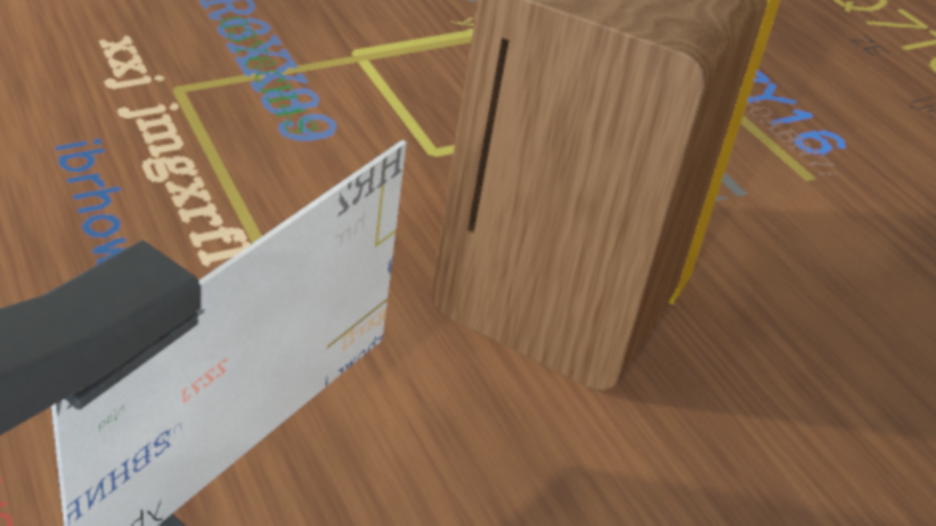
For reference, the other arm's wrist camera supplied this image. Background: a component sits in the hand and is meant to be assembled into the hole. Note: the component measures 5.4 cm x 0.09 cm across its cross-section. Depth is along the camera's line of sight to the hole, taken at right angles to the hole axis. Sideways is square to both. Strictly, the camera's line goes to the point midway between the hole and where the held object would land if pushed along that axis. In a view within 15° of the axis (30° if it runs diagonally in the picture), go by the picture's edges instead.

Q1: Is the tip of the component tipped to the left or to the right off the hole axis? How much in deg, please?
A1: 7 deg right
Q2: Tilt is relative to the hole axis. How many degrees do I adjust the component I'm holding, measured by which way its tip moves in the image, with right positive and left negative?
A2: -7°
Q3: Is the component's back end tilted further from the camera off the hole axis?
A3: Yes
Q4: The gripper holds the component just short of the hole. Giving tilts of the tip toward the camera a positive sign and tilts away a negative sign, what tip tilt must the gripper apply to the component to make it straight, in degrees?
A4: -5°
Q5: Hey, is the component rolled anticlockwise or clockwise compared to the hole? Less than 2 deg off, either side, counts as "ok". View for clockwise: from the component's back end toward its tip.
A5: ok
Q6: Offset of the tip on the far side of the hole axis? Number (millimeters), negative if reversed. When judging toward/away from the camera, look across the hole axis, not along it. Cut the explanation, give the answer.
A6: -0.8
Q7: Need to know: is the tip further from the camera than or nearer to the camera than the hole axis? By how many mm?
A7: 0.8 mm nearer
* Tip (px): (392, 245)
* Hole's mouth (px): (487, 140)
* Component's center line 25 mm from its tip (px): (310, 308)
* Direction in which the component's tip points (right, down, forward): [0.72, -0.41, 0.56]
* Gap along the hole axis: 44.4 mm
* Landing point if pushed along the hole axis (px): (491, 141)
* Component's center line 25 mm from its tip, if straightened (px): (325, 315)
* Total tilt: 8 deg
